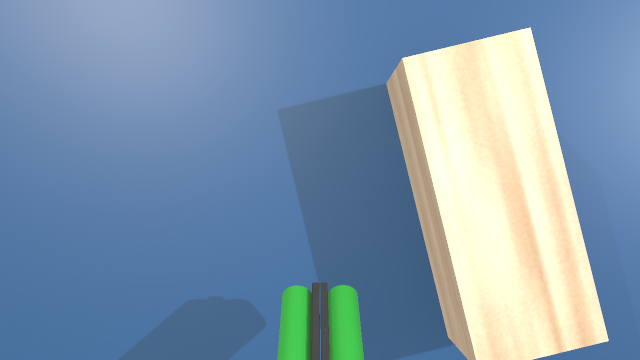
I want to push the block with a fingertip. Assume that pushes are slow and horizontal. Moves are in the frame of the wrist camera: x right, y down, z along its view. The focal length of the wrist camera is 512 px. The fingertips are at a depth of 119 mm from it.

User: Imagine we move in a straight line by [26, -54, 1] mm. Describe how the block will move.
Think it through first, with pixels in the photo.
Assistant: The push goes from [320, 301] to [429, 70].
In the photo, it goes mostly up.
The center of mass is at [485, 197]. Projected to the push's height, it's at [496, 198].
The push's line passes left of the center of mass.
Pushing up, left of the center of mass, turns it clockwise.
Answer: It slides, and turns clockwise by about 20° (seen from above).

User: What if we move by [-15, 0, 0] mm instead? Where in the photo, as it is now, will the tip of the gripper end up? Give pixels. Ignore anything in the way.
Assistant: [254, 301]

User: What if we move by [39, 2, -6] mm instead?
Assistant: [496, 316]

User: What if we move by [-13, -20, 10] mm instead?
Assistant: [267, 211]

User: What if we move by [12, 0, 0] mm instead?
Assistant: [372, 301]
